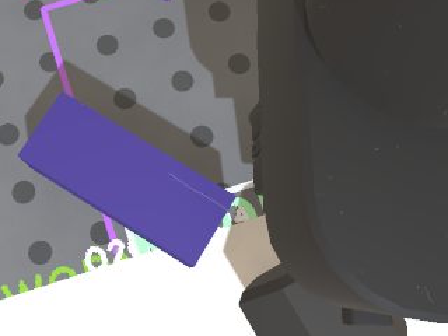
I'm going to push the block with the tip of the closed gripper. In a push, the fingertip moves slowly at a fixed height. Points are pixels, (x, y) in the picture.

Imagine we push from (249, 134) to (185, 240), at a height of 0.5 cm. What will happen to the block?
It slides, and turns clockwise by about 40° (seen from above).
